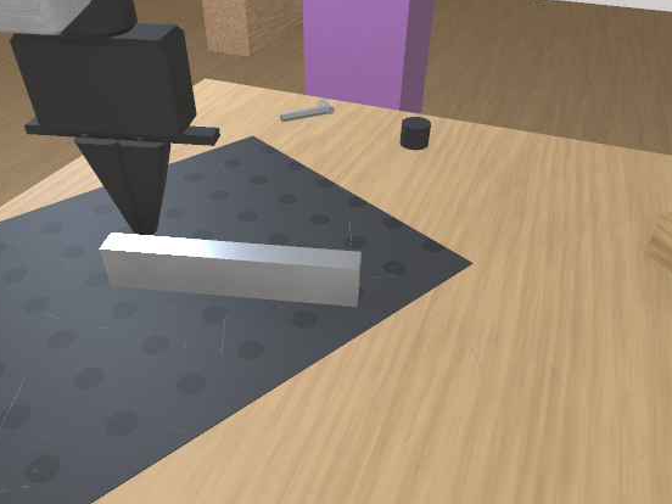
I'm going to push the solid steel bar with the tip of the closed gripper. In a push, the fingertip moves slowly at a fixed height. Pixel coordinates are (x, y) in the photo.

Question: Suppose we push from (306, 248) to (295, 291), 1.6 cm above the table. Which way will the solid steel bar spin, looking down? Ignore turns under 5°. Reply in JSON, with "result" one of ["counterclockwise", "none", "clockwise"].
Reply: {"result": "clockwise"}
